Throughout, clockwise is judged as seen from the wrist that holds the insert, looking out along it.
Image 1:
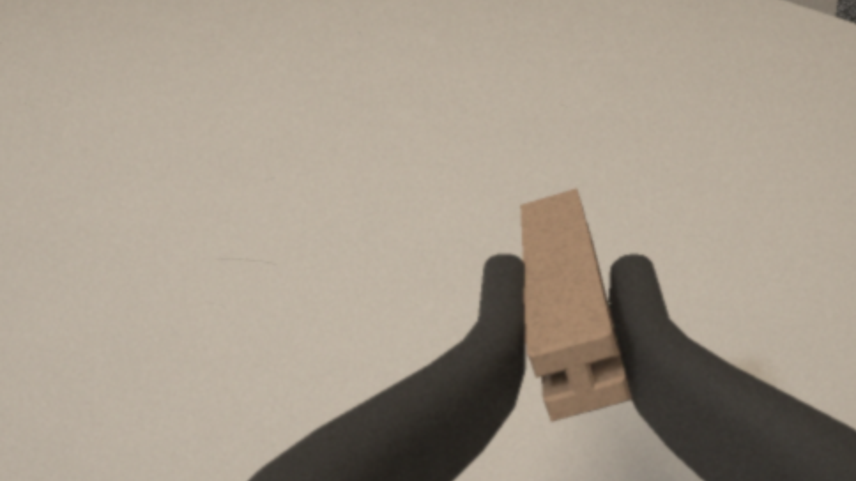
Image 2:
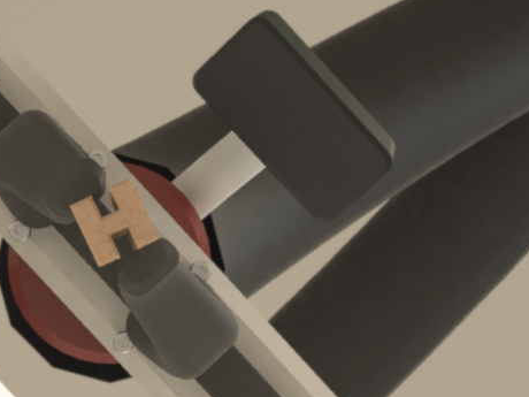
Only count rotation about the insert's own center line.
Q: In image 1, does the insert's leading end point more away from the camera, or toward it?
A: Away
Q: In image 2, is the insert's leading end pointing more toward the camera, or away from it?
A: Toward
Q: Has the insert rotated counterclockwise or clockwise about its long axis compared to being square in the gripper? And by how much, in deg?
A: 17.3° counterclockwise
